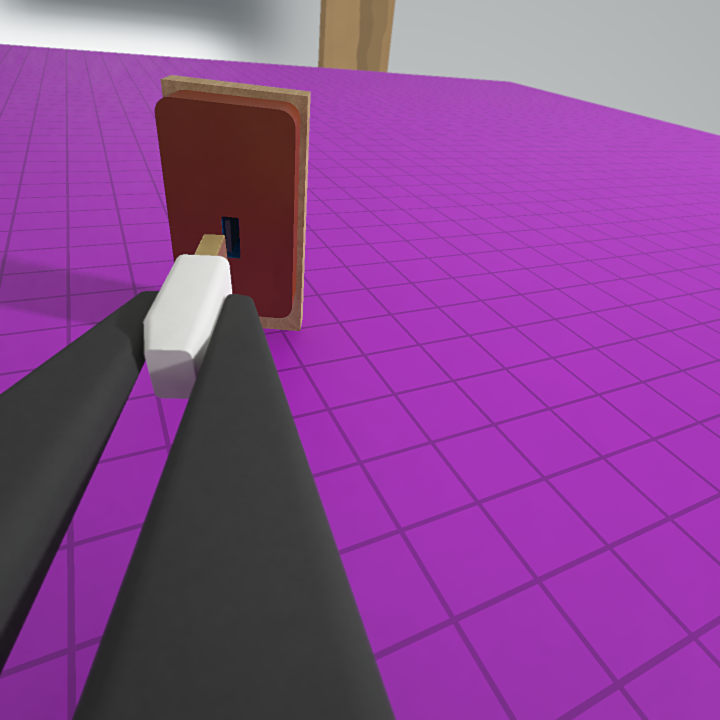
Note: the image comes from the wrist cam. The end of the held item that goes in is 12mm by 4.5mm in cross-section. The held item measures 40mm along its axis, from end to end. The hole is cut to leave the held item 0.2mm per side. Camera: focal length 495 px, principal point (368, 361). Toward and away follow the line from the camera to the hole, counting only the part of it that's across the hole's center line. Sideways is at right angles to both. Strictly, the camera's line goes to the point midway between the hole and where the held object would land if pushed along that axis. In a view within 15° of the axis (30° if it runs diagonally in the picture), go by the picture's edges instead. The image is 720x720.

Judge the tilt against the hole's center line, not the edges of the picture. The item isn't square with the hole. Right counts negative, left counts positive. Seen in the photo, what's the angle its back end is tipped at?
-3.5°

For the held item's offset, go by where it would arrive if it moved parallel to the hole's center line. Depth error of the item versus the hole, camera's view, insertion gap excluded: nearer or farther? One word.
nearer
